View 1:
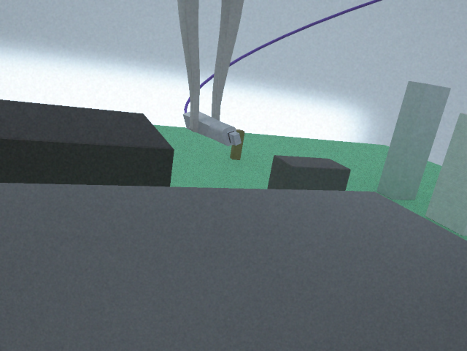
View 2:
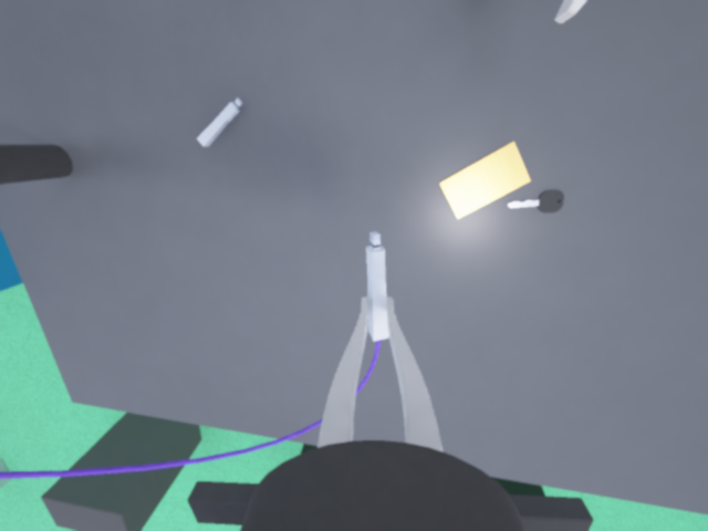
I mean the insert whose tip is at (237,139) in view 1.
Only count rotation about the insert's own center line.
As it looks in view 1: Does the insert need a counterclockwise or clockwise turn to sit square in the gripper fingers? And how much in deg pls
18 deg clockwise
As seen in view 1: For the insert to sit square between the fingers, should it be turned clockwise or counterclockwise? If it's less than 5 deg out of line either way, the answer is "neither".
clockwise
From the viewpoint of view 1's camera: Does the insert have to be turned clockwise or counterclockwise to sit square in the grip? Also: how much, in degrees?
18 deg clockwise
